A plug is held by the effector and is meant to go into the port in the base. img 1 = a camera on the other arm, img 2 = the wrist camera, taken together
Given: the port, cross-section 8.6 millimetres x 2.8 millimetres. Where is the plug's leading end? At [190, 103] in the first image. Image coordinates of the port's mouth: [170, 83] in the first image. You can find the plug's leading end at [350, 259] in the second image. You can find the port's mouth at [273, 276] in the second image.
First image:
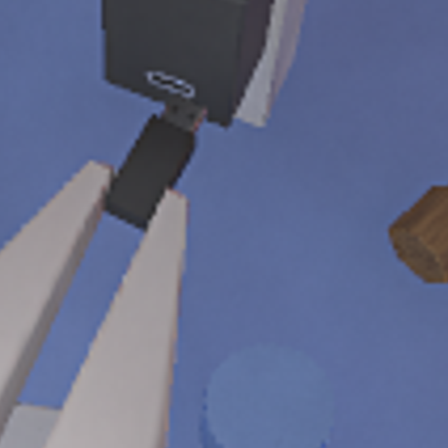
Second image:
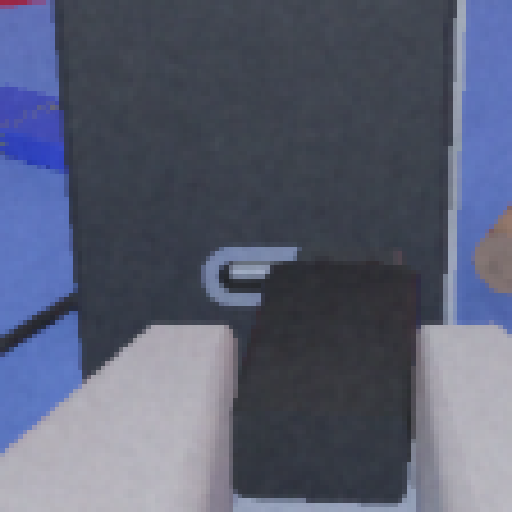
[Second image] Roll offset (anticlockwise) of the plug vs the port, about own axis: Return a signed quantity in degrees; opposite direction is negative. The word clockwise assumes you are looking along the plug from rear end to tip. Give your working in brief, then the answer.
Across its tip, its midline runs from [296, 257] to [405, 261]
Matched to the port, that would run from [296, 257] to [405, 261]
So it's rolled about 0°
Answer: 0

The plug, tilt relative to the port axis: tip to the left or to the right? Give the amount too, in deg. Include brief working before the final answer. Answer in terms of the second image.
Tip at [350, 259]
20 mm back along its center line: [329, 390]
If it were straight, that would be at [355, 389]
The difference has a component of 26.2 px to the left
At about 15.74 px/mm, that's 26.2 / 15.74 = 1.7 mm
Its rear end leans asin(1.7 / 20) = 5° that way, so its tip points to the right
Answer: Right, 5°

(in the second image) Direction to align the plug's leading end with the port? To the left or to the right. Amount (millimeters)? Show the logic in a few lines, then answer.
Tip at [350, 259], port at [273, 276]
Gap along the axis ≈ 4.3 mm
Pushed straight in, it lands at [350, 236]
Its miss has a component of 75.9 px to the right
Scale that way ≈ 12.88 px/mm
Offset = 75.9 / 12.88 = 5.9 mm
Answer: Left, 5.9 mm

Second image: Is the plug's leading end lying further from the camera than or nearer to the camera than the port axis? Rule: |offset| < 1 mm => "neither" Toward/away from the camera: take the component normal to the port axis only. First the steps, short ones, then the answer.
The second image: tip at [350, 259], port at [273, 276]
The first image: tip at [190, 103], port at [170, 83]
Let g be the gap along the axis, d the offset away from the second image's camera, and s the offset to the right in the second image
s ≈ 5.9 mm
In the second image it looks -1.7 mm out along the axis: 0.43 g + 0.9 d - 0.05 s = -1.7
In the first image it looks 1.8 mm out along the axis: 0.89 g + 0.45 d - 0.07 s = 1.8
Solving: g = 4.3 mm, d = -3.6 mm
Answer: Nearer

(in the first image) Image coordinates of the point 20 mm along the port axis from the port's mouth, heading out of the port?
[133, 164]

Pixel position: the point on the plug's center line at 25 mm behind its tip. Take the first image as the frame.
[132, 203]

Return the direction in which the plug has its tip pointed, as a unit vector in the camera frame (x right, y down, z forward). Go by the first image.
[0.47, -0.85, 0.22]

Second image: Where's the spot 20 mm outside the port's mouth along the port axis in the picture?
[264, 403]

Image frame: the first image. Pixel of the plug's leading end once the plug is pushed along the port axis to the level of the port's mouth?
[198, 85]
